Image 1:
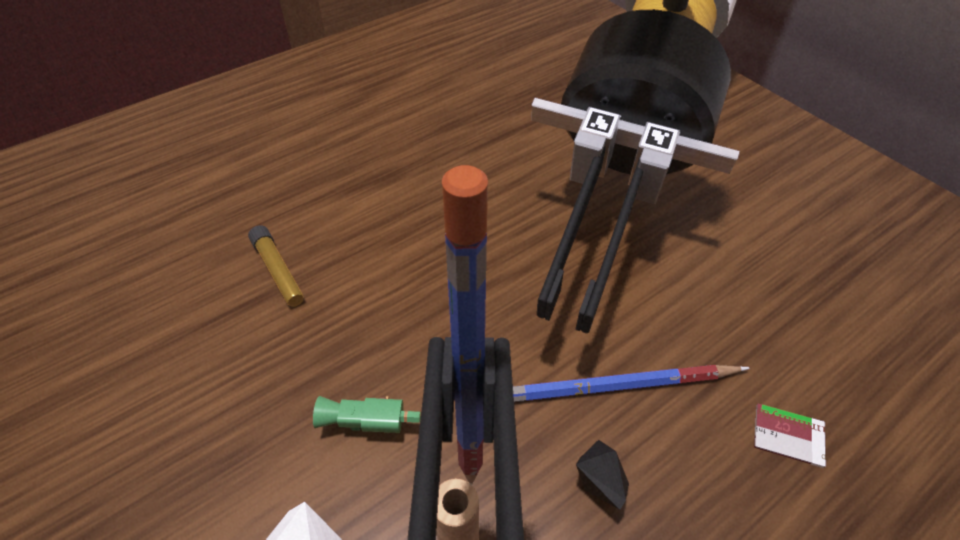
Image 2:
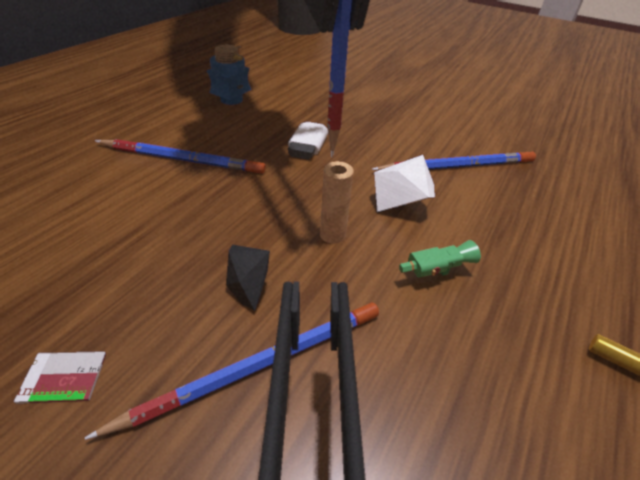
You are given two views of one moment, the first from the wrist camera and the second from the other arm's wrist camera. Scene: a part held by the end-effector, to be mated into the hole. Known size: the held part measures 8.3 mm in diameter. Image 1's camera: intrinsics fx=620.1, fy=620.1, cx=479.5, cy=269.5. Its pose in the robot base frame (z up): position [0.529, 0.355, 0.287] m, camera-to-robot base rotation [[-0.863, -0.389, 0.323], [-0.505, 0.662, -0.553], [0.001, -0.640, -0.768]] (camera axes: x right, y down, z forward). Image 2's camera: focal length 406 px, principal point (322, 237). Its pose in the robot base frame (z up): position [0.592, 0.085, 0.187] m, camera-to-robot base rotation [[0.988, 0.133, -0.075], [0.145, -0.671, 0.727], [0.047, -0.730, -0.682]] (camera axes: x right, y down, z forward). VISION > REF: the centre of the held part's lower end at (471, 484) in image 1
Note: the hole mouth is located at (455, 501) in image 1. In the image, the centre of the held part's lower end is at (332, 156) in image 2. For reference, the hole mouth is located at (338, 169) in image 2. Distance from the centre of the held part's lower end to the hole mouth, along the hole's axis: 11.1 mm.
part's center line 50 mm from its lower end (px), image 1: (469, 422)
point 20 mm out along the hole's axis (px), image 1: (453, 481)
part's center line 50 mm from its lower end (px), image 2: (338, 67)
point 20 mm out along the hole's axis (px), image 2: (341, 139)
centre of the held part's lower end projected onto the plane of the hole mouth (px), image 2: (330, 173)
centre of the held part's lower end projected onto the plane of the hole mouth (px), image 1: (471, 495)

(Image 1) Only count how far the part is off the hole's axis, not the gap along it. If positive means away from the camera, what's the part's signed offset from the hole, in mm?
+2 mm

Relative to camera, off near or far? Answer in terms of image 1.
Far

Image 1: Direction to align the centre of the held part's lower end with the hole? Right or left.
left

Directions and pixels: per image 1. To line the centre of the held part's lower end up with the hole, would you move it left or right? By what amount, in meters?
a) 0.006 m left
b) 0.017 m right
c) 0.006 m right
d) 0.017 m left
a

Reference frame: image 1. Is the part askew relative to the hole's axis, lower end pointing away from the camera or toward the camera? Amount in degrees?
0°

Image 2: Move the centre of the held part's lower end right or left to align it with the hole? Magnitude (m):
right, 0.004 m

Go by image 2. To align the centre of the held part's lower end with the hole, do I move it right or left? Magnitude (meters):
right, 0.004 m
